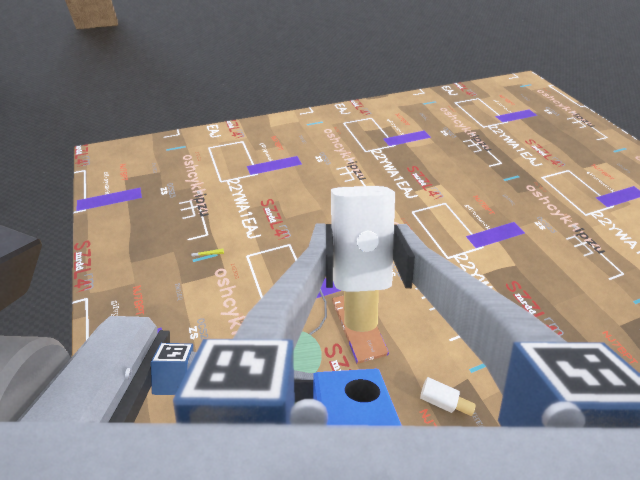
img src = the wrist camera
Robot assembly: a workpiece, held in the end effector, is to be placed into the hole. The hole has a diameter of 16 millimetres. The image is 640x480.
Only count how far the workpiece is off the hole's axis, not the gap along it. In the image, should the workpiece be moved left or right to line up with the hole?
Right

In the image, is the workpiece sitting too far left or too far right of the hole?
Left

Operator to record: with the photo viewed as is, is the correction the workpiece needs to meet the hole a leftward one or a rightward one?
Rightward

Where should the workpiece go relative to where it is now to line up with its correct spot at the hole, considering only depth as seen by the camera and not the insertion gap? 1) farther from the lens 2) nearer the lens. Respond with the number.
1

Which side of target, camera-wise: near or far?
Near.

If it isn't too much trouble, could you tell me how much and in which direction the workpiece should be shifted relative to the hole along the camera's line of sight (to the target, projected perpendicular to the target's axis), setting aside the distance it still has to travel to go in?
1.1 mm away from the camera

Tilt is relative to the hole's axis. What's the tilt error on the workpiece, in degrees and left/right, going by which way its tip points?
2° right

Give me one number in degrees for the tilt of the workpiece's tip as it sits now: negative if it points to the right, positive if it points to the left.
-2°

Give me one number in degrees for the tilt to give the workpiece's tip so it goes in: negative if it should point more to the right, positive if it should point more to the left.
+2°
